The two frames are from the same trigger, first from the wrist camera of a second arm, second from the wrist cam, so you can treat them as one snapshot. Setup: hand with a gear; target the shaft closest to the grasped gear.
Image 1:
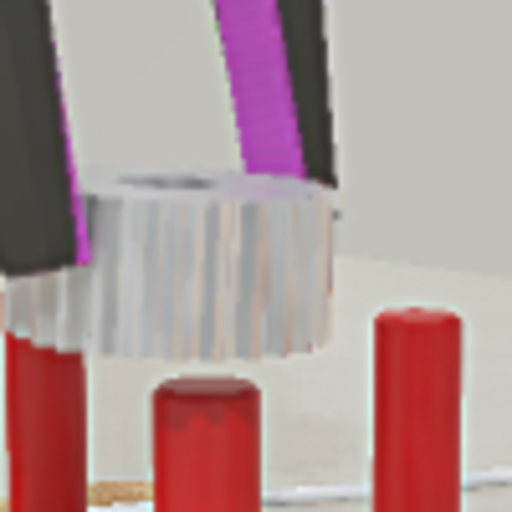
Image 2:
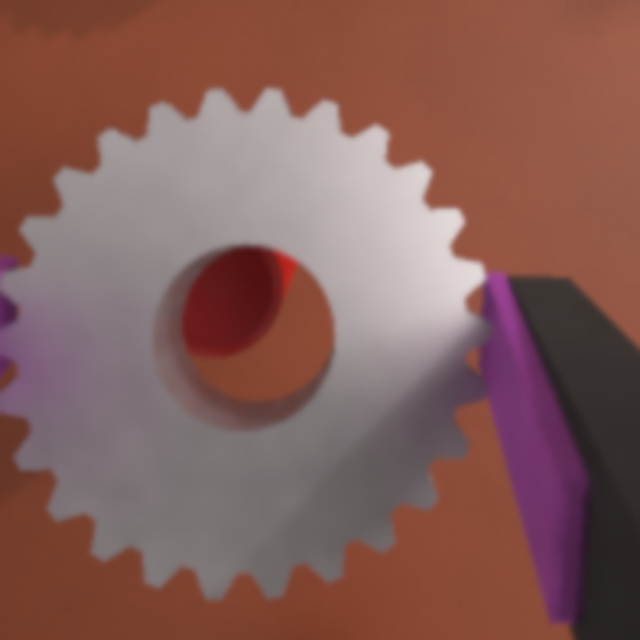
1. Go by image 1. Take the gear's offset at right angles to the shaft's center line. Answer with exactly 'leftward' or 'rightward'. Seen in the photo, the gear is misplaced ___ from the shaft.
leftward
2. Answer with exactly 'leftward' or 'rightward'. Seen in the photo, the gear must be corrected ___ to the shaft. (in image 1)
rightward
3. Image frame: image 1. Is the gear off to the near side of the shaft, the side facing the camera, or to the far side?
near
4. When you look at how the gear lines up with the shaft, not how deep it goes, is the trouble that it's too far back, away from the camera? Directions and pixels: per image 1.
No
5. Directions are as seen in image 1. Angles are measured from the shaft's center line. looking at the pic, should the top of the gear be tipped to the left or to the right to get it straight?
left
